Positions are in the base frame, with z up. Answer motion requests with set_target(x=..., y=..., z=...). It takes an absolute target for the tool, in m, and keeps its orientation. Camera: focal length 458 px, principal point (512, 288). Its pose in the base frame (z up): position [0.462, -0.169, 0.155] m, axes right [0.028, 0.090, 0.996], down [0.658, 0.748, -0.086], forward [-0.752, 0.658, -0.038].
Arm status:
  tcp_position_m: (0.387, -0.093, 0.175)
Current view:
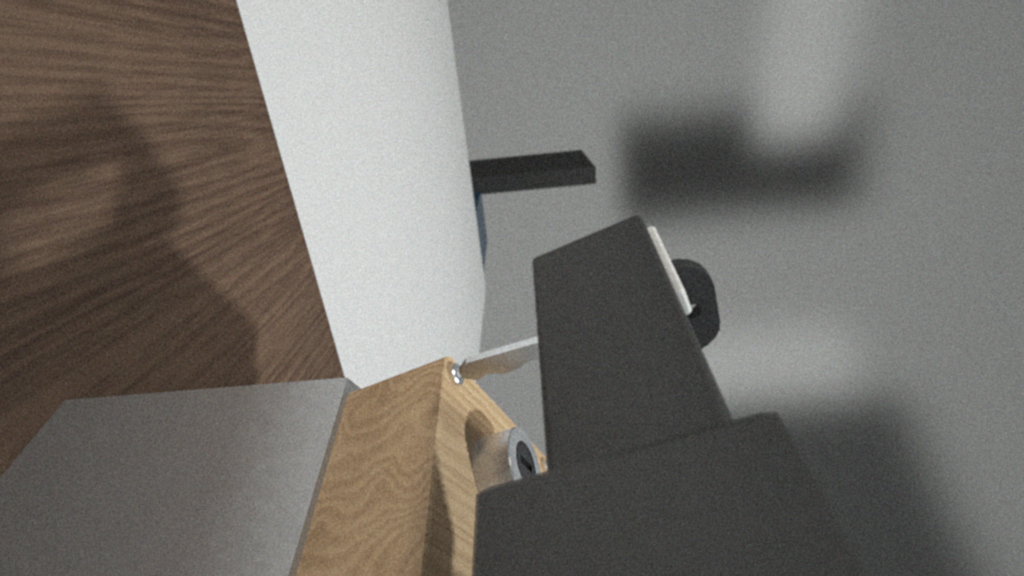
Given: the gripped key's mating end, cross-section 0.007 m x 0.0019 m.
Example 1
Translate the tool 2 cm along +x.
set_target(x=0.407, y=-0.093, z=0.175)

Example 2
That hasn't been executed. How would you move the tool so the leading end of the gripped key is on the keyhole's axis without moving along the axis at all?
set_target(x=0.392, y=-0.057, z=0.190)
